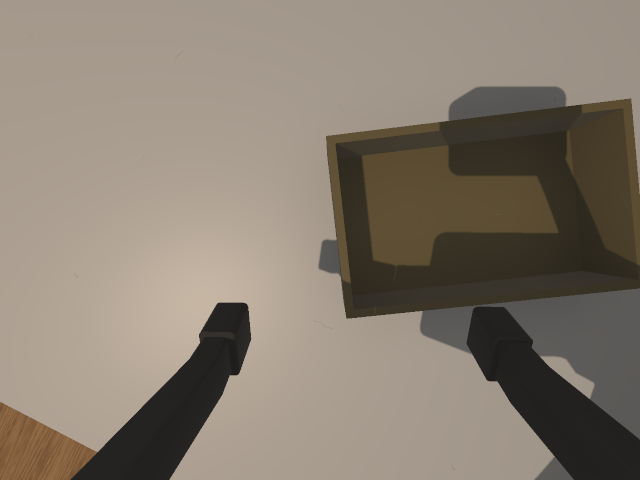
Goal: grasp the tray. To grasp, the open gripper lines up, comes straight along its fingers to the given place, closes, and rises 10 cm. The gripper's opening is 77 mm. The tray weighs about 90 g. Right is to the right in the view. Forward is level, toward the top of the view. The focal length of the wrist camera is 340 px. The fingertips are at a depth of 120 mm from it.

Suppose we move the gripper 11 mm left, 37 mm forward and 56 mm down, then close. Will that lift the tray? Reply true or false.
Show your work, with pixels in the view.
Open fingertips: (254, 221) and (404, 222)
Their height above the table: 26 mm
Way in: clear.
The fingers overlap it by 15 mm from their tips.
Width at the pads: 5 mm
Once gripped, the pads press on it head-on.
Weight: about 90 g
Center of mass: (464, 213)
The pads can hold that.
Answer: true

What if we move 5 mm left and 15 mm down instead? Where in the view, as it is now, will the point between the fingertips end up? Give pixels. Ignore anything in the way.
(343, 313)
